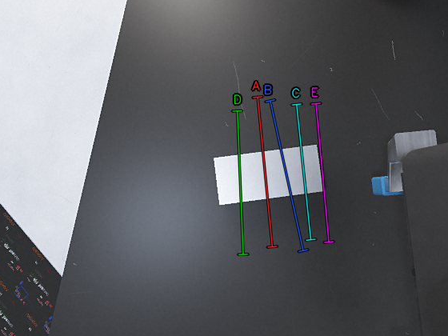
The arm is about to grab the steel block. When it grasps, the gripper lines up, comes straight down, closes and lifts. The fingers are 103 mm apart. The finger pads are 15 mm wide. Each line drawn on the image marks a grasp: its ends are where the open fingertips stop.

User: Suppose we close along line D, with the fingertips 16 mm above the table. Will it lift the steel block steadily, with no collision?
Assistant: Yes
